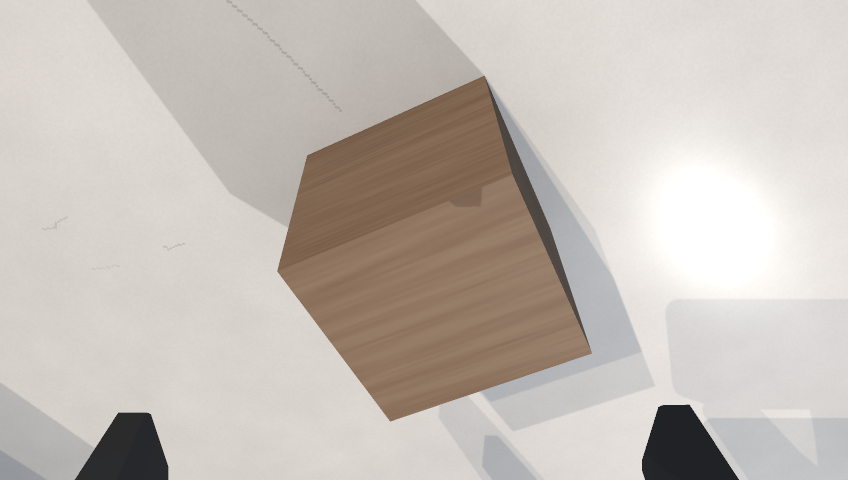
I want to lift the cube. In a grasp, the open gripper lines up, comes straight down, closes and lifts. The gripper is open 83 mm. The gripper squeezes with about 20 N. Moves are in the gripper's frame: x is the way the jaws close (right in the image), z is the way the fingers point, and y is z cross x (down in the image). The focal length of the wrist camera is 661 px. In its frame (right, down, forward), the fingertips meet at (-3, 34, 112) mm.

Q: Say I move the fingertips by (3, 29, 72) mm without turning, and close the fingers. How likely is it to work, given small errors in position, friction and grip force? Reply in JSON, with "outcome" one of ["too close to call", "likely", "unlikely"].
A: {"outcome": "unlikely"}
